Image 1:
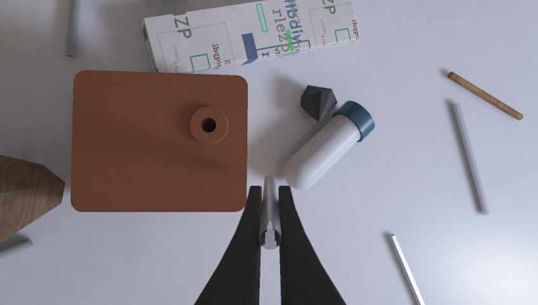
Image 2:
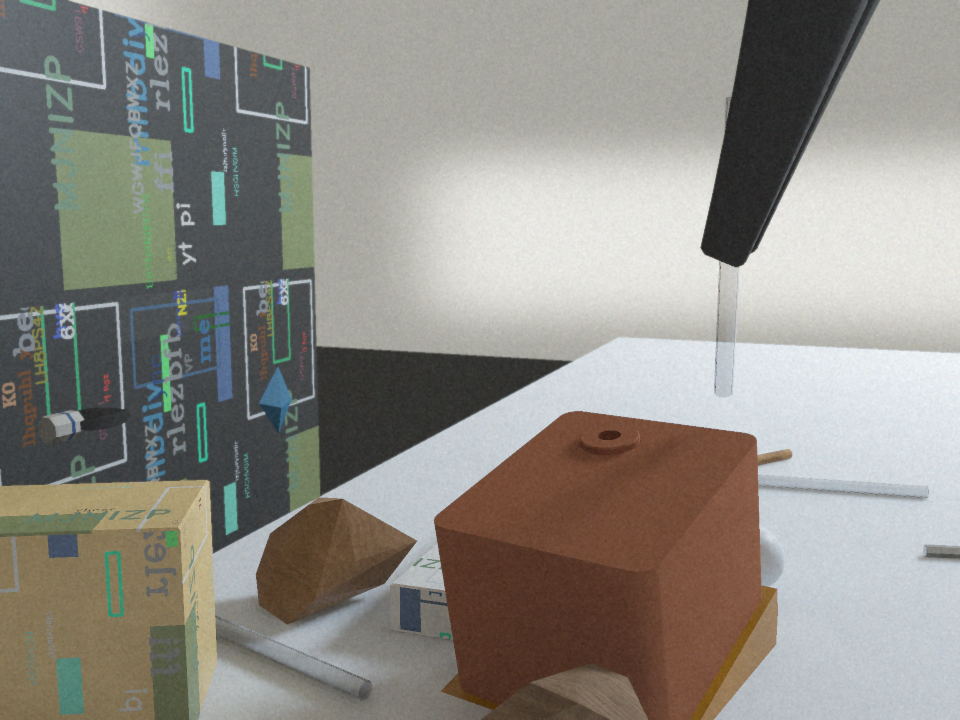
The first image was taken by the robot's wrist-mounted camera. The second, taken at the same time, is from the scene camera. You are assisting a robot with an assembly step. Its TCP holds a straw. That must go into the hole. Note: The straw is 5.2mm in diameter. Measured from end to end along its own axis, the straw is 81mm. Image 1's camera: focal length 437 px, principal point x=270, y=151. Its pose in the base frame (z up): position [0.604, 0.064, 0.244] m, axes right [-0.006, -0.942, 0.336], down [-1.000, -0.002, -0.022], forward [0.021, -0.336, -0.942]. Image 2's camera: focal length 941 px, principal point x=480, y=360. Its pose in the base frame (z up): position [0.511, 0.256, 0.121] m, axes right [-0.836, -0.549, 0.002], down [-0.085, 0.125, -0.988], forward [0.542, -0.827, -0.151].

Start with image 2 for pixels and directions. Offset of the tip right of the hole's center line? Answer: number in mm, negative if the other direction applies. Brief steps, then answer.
Tip at x=723, y=392, hole at x=609, y=435
Gap along the axis ≈ 4.9 mm
Pushed straight in, it lands at x=724, y=408
Its miss has a component of 116.3 px right
Scale that way ≈ 3.69 px/mm
Offset = 116.3 / 3.69 = 31.5 mm
Final answer: 31.5
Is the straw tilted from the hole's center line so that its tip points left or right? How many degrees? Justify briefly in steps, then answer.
Tip at x=723, y=392
30 mm back along its center line: x=728, y=294
If it were straight, that would be at x=719, y=289
The difference has a component of 7.5 px right
At about 3.89 px/mm, that's 7.5 / 3.89 = 1.9 mm
Its rear end leans asin(1.9 / 30) = 4° that way, so its tip points left
Final answer: 4° left
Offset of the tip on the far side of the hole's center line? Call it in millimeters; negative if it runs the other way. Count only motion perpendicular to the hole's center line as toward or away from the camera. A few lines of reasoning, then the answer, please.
Tip at x=723, y=392, hole at x=609, y=435
Gap along the axis ≈ 4.9 mm
Pushed straight in, it lands at x=724, y=408
Its miss has a component of 20.5 px farther from the camera
Scale that way ≈ 1.49 px/mm
Offset = 20.5 / 1.49 = 13.8 mm
Final answer: 13.8
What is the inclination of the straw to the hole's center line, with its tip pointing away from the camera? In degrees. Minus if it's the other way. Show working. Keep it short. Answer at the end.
If it were straight, the straw would be seen about 67° from end-on
It's seen about 59° from end-on
Its rear end leans 67 - 59 = 8° closer to the camera, so its tip points farther from the camera
Final answer: 8
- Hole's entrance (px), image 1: x=208, y=125
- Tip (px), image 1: x=270, y=180
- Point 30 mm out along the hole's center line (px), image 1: x=206, y=117
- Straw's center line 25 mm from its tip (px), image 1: x=270, y=192
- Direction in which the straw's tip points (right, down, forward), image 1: [0.00, -0.09, 1.00]
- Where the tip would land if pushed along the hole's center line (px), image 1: x=268, y=180
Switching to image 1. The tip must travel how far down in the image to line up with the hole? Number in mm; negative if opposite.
-23.3
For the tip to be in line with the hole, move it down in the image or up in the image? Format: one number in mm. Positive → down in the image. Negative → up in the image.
-23.3
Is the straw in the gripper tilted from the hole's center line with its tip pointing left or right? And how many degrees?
7° right
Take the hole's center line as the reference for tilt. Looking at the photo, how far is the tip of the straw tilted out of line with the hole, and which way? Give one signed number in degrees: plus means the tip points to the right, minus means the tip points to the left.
7°
